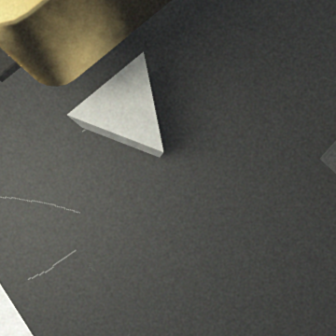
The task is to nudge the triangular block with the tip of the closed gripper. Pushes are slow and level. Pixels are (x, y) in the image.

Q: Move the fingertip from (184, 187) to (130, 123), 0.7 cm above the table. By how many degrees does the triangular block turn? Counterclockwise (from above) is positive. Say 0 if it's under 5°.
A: 0
